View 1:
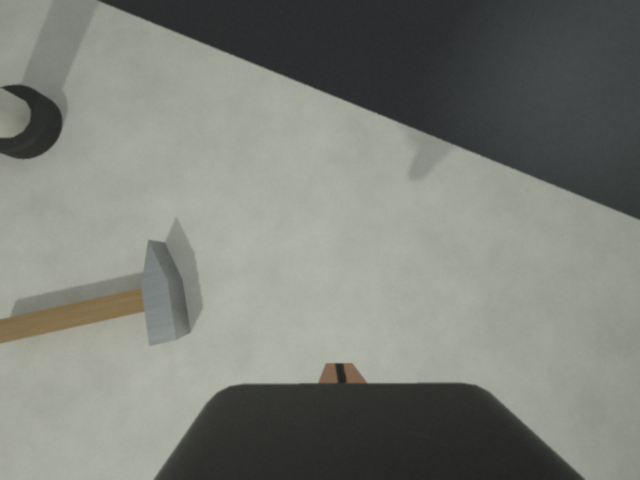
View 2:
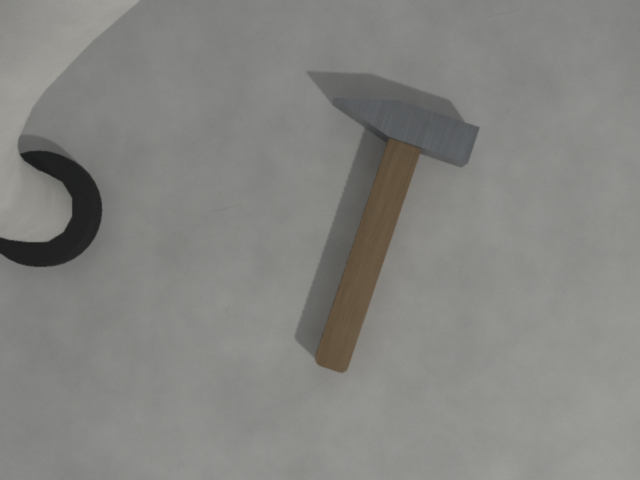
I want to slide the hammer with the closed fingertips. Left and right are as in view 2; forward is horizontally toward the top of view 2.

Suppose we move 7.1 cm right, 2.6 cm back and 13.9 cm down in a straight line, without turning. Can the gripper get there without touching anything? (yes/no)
yes
